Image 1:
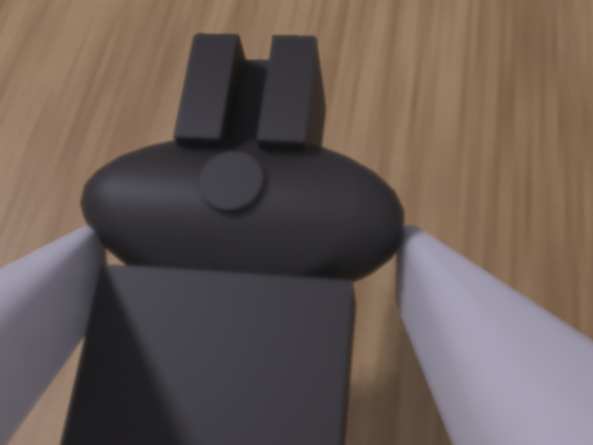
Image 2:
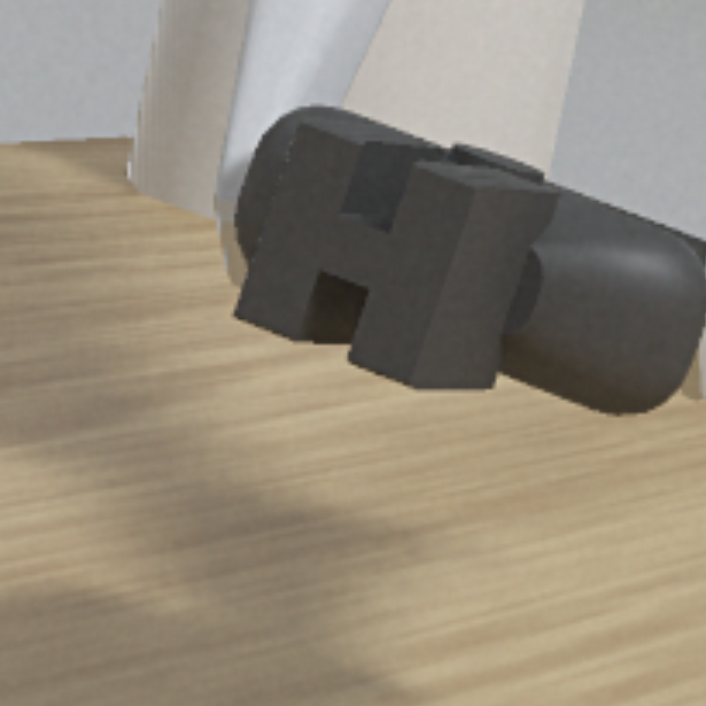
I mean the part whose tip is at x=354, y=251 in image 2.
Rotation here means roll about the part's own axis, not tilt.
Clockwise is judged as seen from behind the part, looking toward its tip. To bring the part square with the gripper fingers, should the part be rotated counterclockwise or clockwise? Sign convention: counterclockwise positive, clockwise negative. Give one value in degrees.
-6.5
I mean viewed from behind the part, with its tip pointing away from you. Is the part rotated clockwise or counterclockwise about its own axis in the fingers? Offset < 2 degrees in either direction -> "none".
counterclockwise
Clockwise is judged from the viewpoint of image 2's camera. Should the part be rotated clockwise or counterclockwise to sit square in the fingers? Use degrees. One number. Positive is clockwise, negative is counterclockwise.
-6.5
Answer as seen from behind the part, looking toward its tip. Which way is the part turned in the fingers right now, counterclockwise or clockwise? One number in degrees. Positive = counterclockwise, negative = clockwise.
6.5
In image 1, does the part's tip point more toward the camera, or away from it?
away
